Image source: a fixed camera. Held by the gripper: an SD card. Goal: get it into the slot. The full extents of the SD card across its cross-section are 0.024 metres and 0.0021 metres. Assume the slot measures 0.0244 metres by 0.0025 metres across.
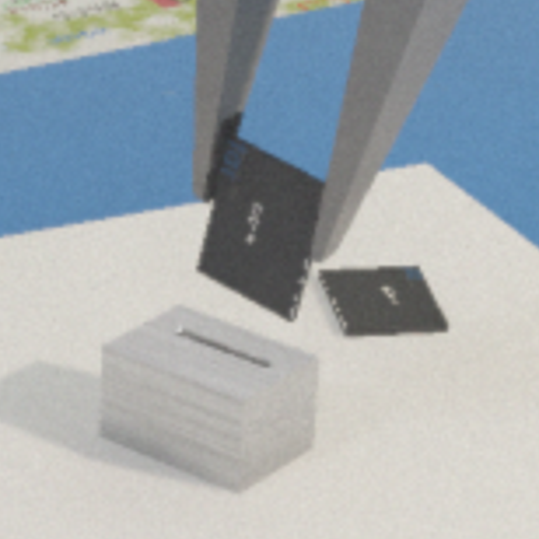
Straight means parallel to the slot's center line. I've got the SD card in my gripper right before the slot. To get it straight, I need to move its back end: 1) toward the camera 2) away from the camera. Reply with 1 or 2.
2

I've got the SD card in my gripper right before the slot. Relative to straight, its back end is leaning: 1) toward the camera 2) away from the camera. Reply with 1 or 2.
1

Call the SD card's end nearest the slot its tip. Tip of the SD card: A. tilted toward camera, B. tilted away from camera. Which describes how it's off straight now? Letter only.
B

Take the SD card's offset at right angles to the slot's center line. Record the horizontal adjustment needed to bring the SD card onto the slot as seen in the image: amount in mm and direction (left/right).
4 mm left

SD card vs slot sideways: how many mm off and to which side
4 mm, right

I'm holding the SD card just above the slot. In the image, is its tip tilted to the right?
No

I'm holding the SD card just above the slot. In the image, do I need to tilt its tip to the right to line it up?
Yes

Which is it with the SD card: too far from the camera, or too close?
Too close to the camera, 12 mm.

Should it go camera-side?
No.
